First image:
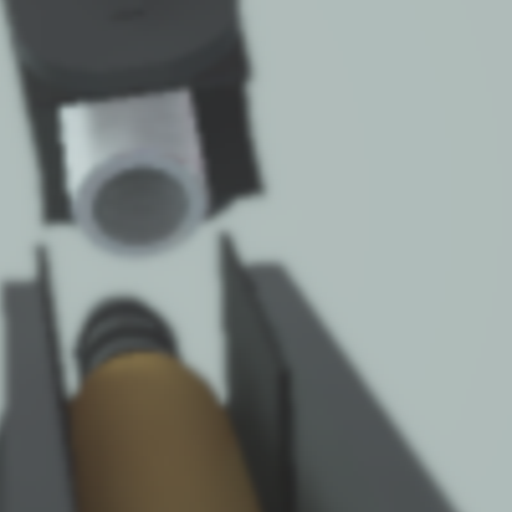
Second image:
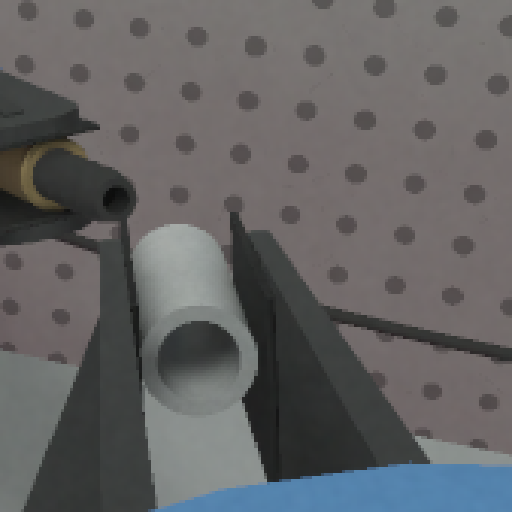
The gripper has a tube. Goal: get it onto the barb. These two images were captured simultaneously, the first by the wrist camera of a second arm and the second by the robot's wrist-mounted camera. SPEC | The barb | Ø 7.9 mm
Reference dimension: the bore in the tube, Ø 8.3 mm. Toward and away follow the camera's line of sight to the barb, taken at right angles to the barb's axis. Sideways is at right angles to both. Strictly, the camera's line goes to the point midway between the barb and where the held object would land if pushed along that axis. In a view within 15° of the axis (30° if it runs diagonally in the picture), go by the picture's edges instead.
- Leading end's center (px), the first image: (140, 206)
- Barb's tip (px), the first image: (121, 332)
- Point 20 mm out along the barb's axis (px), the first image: (105, 262)
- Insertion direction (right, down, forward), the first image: [0.00, 0.24, -0.97]
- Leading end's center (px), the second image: (177, 270)
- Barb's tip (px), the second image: (116, 200)
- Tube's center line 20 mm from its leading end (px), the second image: (190, 326)
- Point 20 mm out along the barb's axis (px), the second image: (181, 228)
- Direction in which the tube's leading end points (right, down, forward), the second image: [0.00, -0.24, 0.97]
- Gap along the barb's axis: 25 mm
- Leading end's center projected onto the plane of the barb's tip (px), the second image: (97, 230)
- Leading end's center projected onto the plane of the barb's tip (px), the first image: (165, 287)
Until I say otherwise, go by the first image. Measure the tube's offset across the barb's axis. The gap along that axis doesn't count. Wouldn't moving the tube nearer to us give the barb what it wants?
No
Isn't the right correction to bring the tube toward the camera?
No
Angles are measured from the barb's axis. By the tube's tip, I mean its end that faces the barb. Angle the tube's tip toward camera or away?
toward
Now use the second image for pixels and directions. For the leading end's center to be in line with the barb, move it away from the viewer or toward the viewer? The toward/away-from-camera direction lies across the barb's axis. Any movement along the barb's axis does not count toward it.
Away
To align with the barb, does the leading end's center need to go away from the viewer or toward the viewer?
Away
